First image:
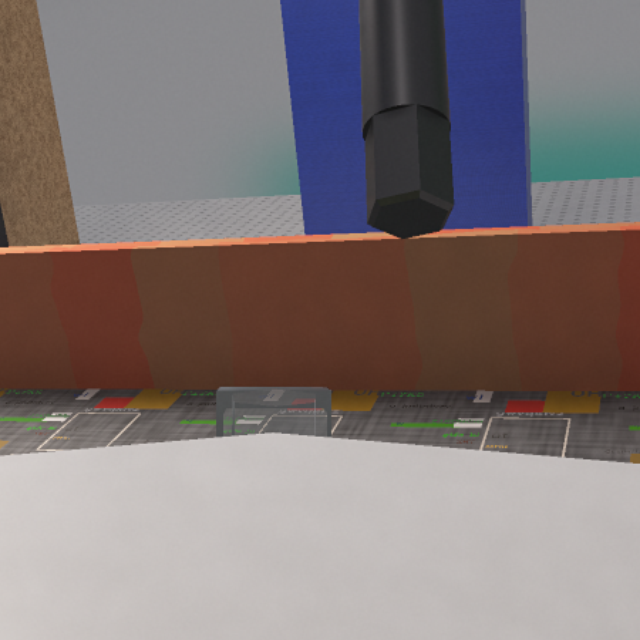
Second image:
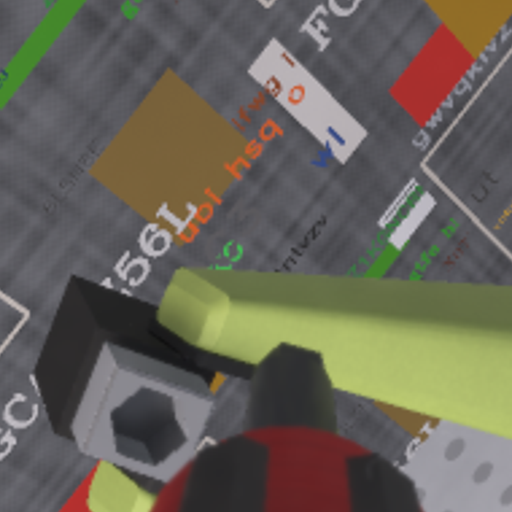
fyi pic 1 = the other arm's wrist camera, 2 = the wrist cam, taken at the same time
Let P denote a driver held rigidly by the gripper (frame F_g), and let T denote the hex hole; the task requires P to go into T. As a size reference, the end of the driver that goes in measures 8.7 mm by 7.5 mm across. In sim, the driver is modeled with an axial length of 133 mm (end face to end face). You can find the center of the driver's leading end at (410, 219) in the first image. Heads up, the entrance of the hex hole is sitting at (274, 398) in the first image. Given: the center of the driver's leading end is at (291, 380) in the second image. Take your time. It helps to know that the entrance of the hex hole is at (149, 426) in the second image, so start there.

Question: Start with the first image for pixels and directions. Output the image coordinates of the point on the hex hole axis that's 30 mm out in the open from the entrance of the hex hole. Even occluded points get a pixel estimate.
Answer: (276, 117)
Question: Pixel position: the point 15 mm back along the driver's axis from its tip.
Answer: (404, 89)
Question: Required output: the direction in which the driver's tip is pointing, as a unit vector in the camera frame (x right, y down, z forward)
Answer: [-0.01, 0.93, -0.38]
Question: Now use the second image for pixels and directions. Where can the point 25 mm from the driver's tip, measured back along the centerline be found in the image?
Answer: (290, 422)
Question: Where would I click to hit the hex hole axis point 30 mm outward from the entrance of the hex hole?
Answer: (189, 503)
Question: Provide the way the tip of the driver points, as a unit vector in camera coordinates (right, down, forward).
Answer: [-0.01, -0.23, 0.97]
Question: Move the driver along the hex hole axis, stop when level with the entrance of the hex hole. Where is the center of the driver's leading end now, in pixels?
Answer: (264, 347)
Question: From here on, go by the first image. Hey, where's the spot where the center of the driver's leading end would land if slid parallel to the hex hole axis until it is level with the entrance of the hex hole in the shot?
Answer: (412, 380)
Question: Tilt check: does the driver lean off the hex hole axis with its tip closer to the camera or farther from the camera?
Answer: Closer
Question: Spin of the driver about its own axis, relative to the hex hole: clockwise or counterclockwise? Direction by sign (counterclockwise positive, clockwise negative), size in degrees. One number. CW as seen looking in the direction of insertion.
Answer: +7
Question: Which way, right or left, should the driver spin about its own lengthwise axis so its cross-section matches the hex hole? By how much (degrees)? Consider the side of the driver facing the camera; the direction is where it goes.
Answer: 7° left
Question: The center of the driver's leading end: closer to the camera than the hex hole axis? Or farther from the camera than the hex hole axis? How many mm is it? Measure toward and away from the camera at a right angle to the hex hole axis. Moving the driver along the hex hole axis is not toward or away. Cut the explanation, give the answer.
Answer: 8.2 mm closer
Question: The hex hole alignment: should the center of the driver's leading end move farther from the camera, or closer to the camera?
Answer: Farther
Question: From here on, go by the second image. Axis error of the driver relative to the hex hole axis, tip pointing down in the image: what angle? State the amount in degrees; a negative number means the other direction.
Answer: +5
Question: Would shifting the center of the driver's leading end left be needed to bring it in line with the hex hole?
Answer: Yes
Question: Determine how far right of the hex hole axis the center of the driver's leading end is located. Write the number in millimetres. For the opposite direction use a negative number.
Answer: +13.2
